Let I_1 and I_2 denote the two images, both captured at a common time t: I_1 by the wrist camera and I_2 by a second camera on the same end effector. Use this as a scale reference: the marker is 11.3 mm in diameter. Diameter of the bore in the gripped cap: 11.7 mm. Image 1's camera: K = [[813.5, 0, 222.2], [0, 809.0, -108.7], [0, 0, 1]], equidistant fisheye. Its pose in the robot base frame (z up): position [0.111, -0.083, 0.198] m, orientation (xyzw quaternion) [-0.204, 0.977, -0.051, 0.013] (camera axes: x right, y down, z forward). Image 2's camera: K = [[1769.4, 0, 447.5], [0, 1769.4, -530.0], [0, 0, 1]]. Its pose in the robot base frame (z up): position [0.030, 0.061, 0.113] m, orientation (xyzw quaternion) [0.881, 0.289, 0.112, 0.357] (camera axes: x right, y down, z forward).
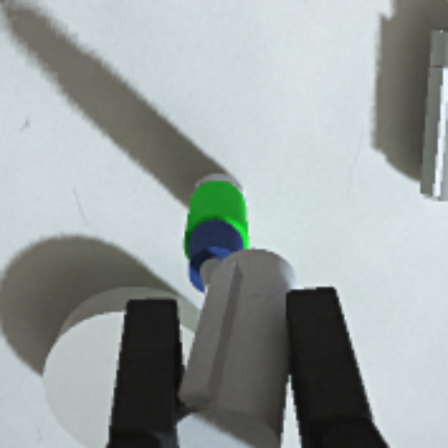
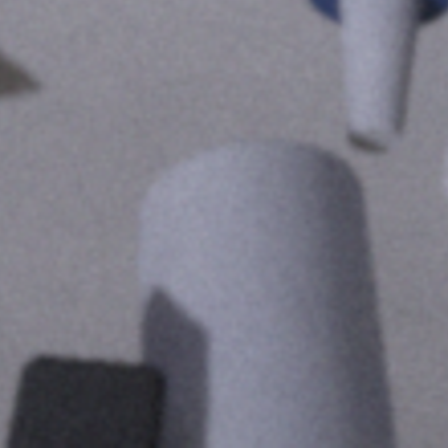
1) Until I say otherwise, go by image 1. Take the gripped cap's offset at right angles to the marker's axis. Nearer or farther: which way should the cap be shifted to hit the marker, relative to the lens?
Farther
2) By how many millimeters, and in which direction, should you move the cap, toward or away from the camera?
3.2 mm away from the camera
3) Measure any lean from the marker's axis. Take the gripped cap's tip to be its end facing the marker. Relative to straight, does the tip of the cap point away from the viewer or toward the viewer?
toward
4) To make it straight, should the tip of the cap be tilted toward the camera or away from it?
The tip should be tilted 12° away from the camera.
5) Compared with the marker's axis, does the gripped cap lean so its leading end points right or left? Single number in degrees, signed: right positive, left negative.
7
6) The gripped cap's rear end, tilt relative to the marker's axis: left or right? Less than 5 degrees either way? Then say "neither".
left
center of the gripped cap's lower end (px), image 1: (255, 281)
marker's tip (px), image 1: (214, 291)
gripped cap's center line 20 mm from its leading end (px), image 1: (243, 351)
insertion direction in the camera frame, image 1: [0.01, 0.10, 0.99]
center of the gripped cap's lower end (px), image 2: (252, 206)
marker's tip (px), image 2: (375, 140)
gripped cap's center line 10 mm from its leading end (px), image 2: (263, 358)
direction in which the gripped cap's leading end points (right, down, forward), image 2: [-0.16, -0.55, 0.82]
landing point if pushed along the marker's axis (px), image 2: (257, 152)
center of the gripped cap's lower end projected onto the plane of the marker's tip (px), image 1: (255, 274)
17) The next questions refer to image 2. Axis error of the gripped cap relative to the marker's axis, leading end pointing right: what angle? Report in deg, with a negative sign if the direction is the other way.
-9
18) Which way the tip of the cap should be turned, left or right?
It should be turned to the right.
